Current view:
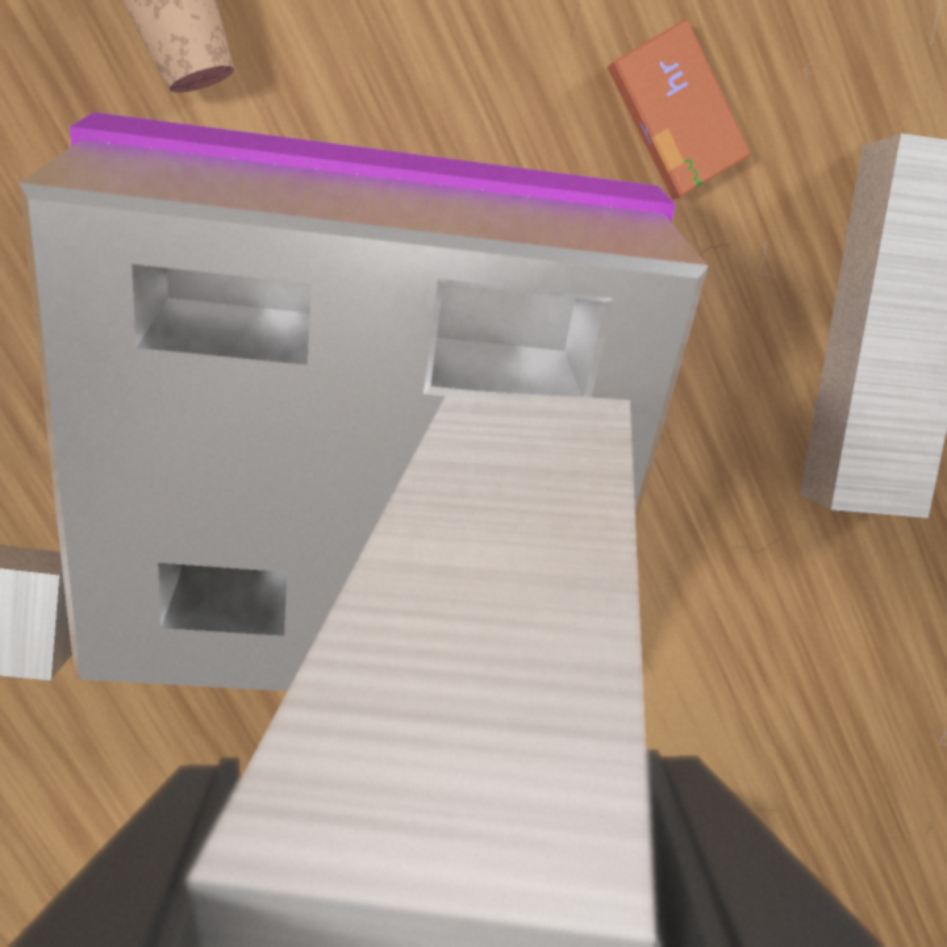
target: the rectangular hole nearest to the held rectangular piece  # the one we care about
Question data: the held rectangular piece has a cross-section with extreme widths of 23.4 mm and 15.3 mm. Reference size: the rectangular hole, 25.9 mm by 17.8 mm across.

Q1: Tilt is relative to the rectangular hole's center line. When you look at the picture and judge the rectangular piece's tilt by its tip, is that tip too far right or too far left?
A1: The tip is too far right.

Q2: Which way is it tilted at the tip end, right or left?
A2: right

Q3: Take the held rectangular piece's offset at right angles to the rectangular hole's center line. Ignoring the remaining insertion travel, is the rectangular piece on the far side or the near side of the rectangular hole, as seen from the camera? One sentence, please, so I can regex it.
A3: It is on the far side.

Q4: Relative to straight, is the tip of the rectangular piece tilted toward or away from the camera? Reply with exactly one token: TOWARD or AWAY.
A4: AWAY

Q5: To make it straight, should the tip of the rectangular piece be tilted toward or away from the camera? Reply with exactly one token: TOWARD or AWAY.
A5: TOWARD

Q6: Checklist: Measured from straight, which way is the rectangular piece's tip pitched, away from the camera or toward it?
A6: The tip is pitched 10.5° away from the camera.

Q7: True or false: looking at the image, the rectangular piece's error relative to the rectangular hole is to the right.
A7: False

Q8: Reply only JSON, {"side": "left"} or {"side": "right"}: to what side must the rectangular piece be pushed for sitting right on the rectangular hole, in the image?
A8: {"side": "right"}

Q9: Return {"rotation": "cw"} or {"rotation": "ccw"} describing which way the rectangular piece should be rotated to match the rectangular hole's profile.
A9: {"rotation": "cw"}

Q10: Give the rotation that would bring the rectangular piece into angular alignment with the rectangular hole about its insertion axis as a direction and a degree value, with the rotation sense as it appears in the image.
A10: clockwise 7.4 deg

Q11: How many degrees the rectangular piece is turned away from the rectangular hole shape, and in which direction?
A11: 7.4° counterclockwise
